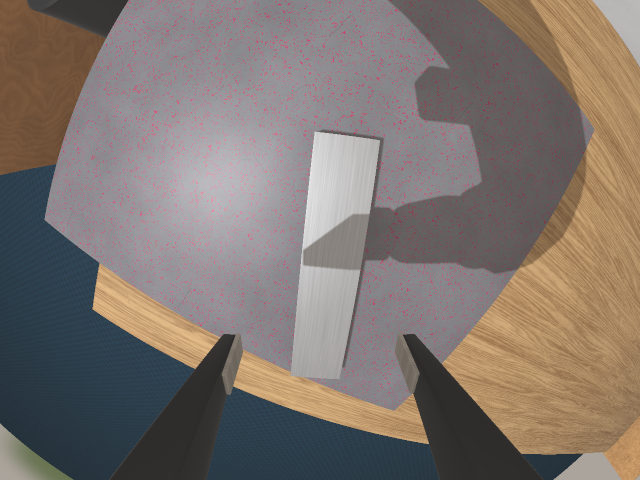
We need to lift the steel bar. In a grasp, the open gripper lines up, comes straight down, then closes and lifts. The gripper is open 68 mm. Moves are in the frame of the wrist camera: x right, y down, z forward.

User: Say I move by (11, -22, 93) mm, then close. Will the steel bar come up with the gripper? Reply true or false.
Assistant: true
